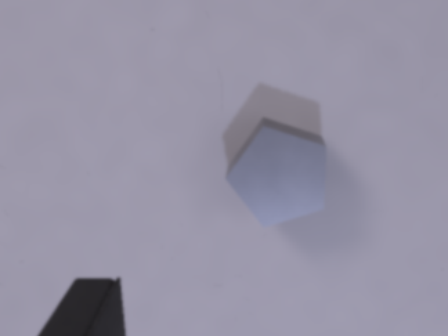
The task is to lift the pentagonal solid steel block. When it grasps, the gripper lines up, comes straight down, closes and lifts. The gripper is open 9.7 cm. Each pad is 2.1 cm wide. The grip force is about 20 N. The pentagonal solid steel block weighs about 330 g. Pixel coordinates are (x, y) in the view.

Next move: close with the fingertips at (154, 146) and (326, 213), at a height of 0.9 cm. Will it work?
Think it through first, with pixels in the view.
Way in: clear.
The fingers overlap it by 1.5 cm from their tips.
Width at the pads: 5.1 cm
Once gripped, the pads press on it head-on.
Weight: about 330 g
Center of mass: (279, 172), 1.2 cm horizontally from the middle of where it's gripped
The pads can hold that.
Answer: Yes.
